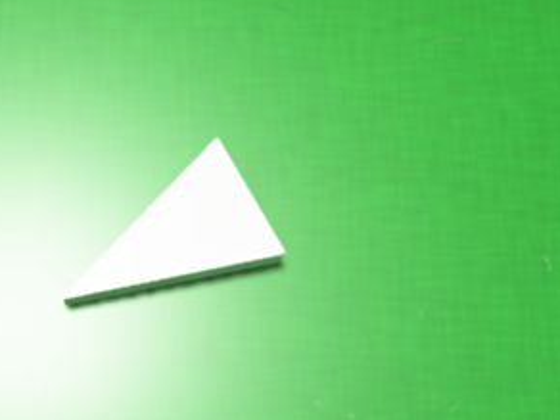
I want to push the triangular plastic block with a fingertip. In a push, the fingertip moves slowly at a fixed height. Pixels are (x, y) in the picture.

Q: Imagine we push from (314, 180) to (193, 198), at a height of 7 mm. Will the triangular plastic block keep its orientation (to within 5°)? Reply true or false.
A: false
